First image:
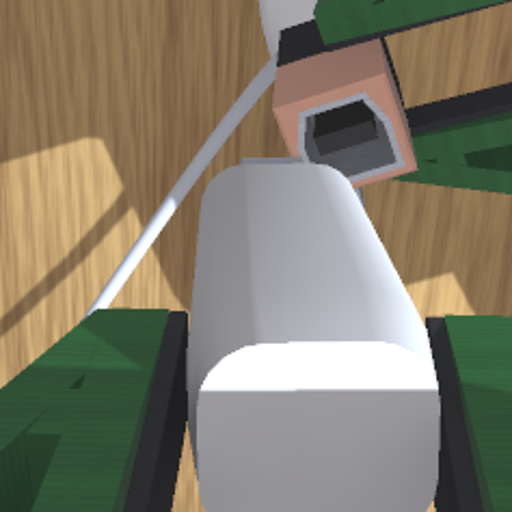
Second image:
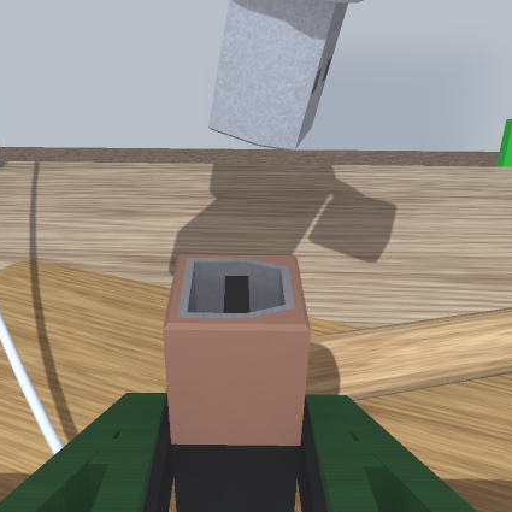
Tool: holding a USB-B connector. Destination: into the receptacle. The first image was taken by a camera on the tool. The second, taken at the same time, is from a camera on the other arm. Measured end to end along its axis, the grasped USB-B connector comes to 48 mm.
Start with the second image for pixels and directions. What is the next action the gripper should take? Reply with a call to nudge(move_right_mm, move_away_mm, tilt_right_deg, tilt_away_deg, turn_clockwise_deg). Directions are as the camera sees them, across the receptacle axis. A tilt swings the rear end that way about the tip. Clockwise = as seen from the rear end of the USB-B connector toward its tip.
nudge(-2.1, -7.0, -11, 9, -20)
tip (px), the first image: (272, 194)
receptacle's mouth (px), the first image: (346, 141)
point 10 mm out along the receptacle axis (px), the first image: (348, 184)
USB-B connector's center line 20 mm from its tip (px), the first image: (284, 259)
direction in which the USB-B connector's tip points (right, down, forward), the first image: [-0.05, -0.19, 0.98]
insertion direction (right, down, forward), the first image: [0.04, -0.40, 0.91]
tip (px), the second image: (263, 127)
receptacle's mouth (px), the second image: (236, 285)
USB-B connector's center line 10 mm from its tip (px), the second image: (292, 4)
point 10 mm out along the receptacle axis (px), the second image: (237, 176)
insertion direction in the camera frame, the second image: [0.00, 0.86, 0.52]
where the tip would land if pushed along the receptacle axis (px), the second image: (259, 249)
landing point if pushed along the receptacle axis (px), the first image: (276, 142)
